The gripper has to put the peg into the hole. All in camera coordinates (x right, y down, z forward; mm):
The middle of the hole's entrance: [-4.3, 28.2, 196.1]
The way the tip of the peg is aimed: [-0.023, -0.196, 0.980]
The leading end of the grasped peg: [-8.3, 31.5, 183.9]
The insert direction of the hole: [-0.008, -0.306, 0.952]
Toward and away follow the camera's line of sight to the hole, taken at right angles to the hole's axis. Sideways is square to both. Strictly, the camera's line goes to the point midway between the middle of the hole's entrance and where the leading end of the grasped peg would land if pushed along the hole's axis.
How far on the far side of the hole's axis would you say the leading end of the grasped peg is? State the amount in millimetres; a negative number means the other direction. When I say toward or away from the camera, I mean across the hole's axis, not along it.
-0.3

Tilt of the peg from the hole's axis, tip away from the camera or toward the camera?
Away

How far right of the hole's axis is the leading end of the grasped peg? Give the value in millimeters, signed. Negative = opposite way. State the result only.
-4.1

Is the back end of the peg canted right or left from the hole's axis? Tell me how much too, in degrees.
Right, 0.5°
